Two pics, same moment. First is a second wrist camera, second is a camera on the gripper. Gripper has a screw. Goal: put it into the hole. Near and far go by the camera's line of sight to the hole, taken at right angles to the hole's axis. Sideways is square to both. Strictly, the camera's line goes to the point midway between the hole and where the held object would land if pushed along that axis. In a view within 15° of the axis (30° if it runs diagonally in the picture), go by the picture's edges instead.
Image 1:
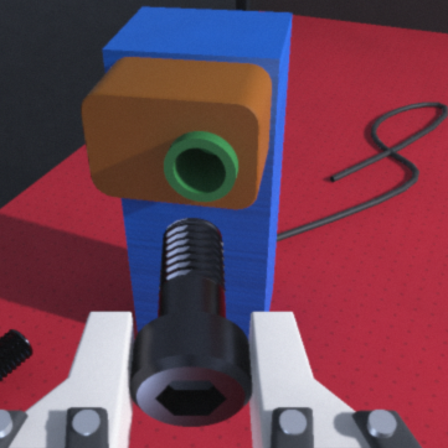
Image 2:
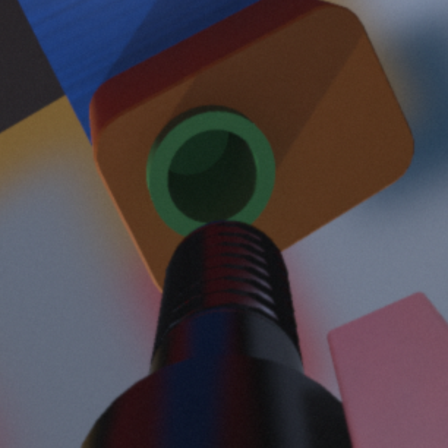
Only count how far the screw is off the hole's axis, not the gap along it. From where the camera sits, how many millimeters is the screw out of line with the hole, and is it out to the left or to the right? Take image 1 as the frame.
4.9 mm, to the right
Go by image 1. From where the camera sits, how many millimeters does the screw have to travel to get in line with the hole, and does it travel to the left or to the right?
4.9 mm, to the left
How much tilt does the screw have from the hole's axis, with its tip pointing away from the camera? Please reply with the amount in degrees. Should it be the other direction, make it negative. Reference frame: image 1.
-0.6
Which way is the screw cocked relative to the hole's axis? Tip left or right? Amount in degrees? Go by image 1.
12.7° left
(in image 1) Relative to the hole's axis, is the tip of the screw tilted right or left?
Left
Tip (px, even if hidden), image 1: [192, 239]
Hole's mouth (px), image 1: [199, 171]
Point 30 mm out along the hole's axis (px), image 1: [175, 230]
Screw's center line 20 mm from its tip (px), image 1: [192, 297]
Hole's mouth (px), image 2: [213, 176]
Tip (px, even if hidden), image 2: [227, 278]
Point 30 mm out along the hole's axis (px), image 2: [259, 255]
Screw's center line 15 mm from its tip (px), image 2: [226, 352]
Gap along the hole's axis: 31.9 mm
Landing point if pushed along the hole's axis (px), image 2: [186, 187]
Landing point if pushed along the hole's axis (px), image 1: [215, 174]
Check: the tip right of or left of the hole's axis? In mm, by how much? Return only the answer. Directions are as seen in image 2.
4.9 mm left
